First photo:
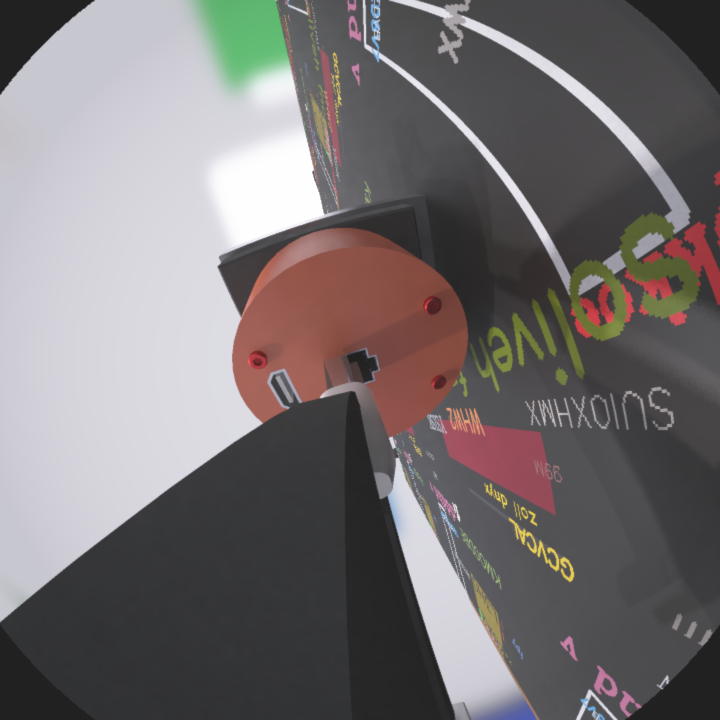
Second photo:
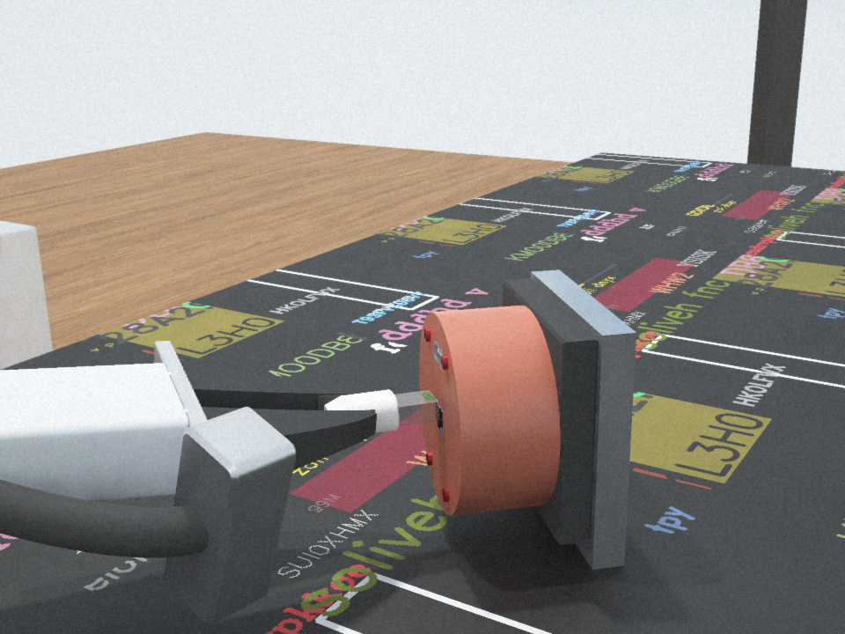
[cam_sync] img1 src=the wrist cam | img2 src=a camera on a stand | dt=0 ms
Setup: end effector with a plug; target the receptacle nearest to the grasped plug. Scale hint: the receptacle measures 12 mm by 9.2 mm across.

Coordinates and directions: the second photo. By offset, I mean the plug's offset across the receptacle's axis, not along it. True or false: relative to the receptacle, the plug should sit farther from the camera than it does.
True
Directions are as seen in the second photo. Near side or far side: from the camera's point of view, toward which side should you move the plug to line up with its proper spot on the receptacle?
Far side
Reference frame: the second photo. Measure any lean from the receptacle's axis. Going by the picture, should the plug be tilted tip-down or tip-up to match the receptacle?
tip-down
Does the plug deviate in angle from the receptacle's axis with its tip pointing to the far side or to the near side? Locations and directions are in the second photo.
Far side
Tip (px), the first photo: (340, 373)
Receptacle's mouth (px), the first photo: (358, 368)
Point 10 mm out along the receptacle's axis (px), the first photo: (365, 390)
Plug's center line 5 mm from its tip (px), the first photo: (342, 383)
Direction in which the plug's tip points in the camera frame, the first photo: [-0.18, -0.48, 0.86]
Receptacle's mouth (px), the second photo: (439, 415)
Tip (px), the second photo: (434, 404)
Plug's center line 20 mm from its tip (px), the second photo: (380, 411)
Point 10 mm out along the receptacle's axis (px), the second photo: (411, 417)
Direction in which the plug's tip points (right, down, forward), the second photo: [0.96, -0.11, 0.27]
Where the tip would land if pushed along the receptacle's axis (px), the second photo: (440, 403)
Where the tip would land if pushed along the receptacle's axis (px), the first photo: (339, 369)
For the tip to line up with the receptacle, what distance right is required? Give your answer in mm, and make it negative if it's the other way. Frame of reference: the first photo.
5.4
